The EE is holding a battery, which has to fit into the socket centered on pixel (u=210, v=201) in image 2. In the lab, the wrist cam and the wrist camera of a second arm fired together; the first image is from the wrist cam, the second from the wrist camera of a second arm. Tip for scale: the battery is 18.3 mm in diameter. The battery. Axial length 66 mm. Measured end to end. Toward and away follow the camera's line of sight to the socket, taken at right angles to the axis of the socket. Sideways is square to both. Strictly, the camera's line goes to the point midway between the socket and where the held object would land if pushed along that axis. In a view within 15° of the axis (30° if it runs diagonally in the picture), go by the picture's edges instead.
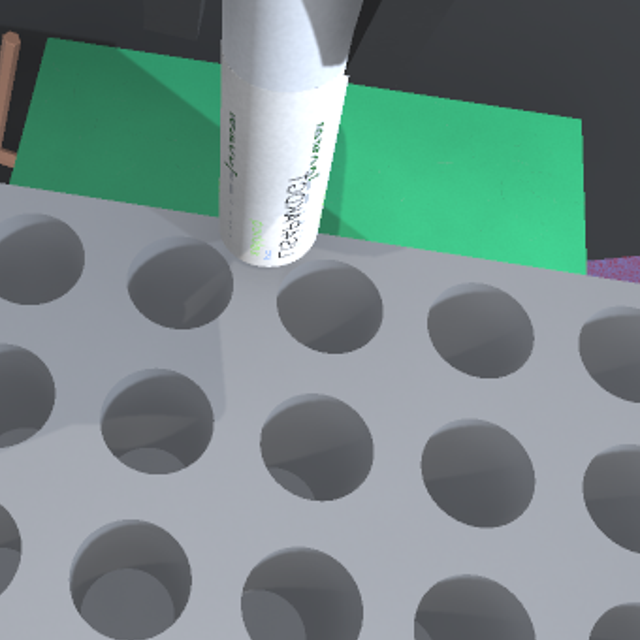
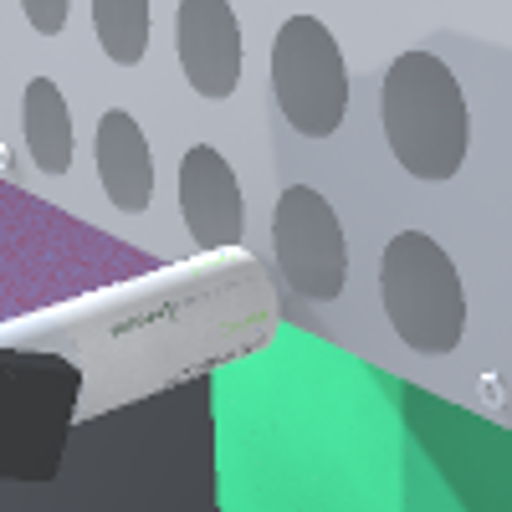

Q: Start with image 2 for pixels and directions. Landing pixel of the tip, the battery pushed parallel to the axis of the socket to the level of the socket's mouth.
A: [257, 294]
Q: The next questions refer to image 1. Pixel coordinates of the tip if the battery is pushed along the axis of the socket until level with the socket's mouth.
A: [265, 235]
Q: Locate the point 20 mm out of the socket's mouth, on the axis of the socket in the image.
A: [361, 242]
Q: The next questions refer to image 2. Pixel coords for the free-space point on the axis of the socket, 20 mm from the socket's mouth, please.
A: [112, 225]
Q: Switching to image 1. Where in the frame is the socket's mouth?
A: [330, 305]
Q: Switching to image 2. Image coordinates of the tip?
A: [243, 298]
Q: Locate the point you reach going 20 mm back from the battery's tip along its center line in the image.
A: [153, 331]
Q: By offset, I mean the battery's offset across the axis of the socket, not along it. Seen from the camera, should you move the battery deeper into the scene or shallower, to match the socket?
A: Deeper
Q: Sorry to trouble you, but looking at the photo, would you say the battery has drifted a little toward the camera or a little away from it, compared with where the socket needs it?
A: toward
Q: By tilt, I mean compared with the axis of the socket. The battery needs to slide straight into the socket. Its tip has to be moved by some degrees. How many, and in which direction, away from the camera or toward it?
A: 6 degrees, toward the camera.
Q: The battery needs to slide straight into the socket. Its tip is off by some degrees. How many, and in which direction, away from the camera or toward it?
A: 6 degrees, away from the camera.
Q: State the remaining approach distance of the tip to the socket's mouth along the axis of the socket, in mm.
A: 3 mm
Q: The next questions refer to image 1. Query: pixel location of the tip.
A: [268, 226]
